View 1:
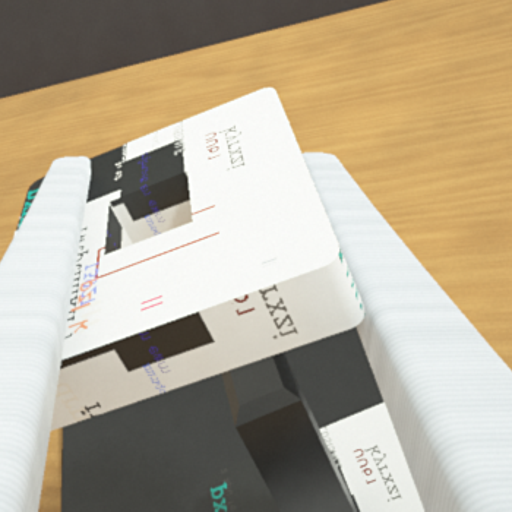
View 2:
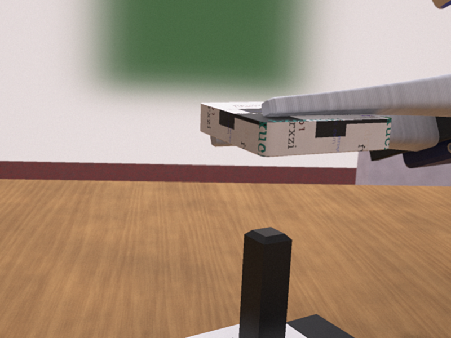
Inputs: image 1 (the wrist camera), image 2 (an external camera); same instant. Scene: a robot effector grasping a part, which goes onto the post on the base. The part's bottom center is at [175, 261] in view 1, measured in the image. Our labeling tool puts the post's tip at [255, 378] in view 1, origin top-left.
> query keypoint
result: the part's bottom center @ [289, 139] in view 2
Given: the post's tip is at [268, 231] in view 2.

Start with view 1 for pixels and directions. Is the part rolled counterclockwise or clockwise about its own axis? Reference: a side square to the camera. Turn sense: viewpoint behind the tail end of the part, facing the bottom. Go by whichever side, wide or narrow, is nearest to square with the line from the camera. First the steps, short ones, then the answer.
Across its bottom, its midline runs from [36, 313] to [323, 207]
Square to the camera, that would run from [35, 341] to [308, 185]
So it's rolled about 16° clockwise
=> Clockwise

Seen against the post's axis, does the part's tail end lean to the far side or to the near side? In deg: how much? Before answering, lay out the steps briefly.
Bottom at [175, 261]
10 mm back along its center line: [148, 211]
If it were straight, that would be at [149, 212]
The difference has a component of 0.6 px to the far side
At about 3.61 px/mm, that's 0.6 / 3.61 = 0.2 mm
Its tail end leans asin(0.2 / 10) = 1° that way, so its bottom points to the near side
=> 1° to the far side

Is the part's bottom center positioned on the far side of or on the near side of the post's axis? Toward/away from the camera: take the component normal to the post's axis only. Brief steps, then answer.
View 1: bottom at [175, 261], post at [255, 378]
View 2: bottom at [289, 139], post at [268, 231]
Let g be the gap along the axis, d the offset away from view 1's camera, and s the offset to the right in view 1
s ≈ -3.2 mm
In view 1 it looks 19.7 mm out along the axis: 0.69 g + 0.73 d + 0.01 s = 19.7
In view 2 it looks 32.0 mm out along the axis: 0.95 g - 0.22 d + 0.22 s = 32.0
Solving: g = 33.4 mm, d = -4.5 mm
=> Near side

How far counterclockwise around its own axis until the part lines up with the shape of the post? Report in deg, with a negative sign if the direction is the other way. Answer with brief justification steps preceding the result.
Across its bottom, its midline runs from [36, 313] to [323, 207]
Matched to the post, that would run from [34, 324] to [318, 198]
So it's rolled about 6° clockwise
=> 6

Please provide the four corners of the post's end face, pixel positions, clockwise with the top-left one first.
[229, 369], [270, 352], [283, 387], [239, 405]

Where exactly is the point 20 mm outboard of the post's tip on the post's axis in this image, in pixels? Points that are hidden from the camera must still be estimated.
[215, 297]

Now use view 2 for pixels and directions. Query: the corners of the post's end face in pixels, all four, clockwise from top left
[252, 229], [270, 226], [284, 233], [265, 236]

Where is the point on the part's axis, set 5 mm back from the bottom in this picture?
[290, 125]

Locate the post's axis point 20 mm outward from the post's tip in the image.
[271, 176]

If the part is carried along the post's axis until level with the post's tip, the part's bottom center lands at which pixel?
[283, 232]

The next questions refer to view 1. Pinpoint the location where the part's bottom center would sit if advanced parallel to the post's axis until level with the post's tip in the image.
[248, 404]

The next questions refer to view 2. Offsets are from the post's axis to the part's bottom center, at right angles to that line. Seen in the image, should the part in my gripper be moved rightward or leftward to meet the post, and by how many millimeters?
Leftward, 5.3 mm

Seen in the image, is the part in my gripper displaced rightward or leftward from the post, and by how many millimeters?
Rightward, 5.3 mm
